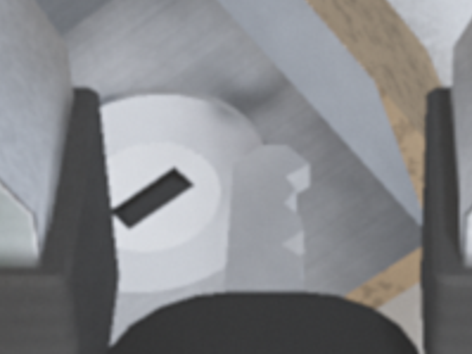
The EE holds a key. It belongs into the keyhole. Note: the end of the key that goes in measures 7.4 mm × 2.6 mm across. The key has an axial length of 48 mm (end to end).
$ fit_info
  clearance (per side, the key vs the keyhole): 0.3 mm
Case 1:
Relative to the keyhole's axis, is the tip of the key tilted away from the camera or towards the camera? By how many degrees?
4° away

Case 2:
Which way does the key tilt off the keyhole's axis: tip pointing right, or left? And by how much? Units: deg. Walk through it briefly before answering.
Tip at x=274, y=155
20 mm back along its center line: x=267, y=294
If it were straight, that would be at x=316, y=297
The difference has a component of 47.0 px left
At about 11.5 px/mm, that's 47.0 / 11.5 = 4.1 mm
Its back end leans asin(4.1 / 20) = 12° that way, so its tip points right
Final answer: 12° right

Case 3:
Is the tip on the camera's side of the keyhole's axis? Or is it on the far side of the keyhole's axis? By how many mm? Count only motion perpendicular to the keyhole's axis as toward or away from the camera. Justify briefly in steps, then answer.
Tip at x=274, y=155, keyhole at x=151, y=198
Gap along the axis ≈ 3.2 mm
Pushed straight in, it lands at x=268, y=134
Its miss has a component of 32.5 px towards the camera
Scale that way ≈ 8.18 px/mm
Offset = 32.5 / 8.18 = 4.0 mm
Final answer: 4.0 mm to the camera's side

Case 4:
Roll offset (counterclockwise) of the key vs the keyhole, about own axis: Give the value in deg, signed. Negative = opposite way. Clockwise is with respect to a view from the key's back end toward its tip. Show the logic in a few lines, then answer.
Across its tip, its midline runs from x=262, y=155 to x=286, y=155
Matched to the keyhole, that would run from x=265, y=160 to x=284, y=150
So it's rolled about 33° clockwise
Final answer: -33

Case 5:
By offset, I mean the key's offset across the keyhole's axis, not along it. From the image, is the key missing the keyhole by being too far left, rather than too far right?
No

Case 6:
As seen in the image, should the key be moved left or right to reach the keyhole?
Left
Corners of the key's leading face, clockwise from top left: x=262, y=144, x=286, y=144, x=286, y=166, x=263, y=166
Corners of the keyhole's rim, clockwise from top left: x=108, y=210, x=174, y=165, x=195, y=185, x=129, y=230
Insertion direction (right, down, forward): [-0.21, -0.71, 0.67]
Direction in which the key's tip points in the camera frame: [0.00, -0.70, 0.71]
